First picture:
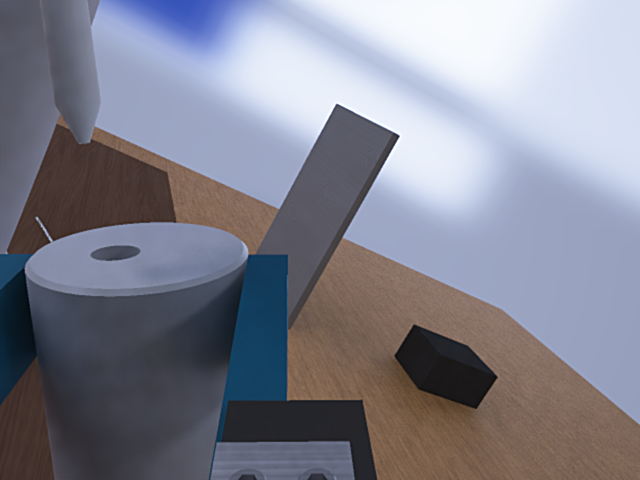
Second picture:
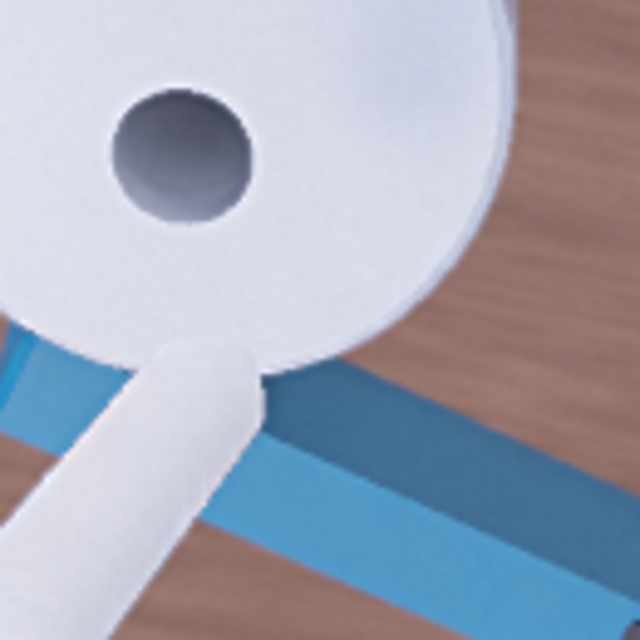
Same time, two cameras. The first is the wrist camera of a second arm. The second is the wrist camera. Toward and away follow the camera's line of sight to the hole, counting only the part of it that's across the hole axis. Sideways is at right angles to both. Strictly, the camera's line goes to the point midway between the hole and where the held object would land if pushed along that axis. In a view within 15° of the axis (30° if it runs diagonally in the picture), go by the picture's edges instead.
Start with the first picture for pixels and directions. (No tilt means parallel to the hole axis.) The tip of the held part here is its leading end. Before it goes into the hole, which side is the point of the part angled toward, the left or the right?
It's angled toward the right.
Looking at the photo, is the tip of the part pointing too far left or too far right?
It's pointing too far right.
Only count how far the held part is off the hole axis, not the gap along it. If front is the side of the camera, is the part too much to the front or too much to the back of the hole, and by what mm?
Too much to the front, 7.2 mm.
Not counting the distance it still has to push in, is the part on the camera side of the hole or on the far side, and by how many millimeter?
On the camera side, 7.2 mm.
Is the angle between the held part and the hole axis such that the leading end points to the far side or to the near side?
Near side
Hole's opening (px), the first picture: (115, 252)
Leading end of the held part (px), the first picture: (83, 143)
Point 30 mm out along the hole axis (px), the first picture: (103, 117)
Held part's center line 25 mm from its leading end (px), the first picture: (65, 12)
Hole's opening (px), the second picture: (182, 157)
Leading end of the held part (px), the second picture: (237, 353)
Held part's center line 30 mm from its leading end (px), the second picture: (84, 545)
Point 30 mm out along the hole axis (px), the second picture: (131, 302)
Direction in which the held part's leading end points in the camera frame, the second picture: [0.19, -0.43, 0.88]
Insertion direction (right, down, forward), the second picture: [-0.02, -0.44, 0.90]
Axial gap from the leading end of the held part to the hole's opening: 25.8 mm
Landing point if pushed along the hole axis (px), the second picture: (269, 225)
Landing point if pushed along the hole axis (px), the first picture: (96, 265)
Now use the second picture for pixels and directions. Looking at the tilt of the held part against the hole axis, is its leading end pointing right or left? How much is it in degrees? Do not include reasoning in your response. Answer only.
Right, 11 degrees
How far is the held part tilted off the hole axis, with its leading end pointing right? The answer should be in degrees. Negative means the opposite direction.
11
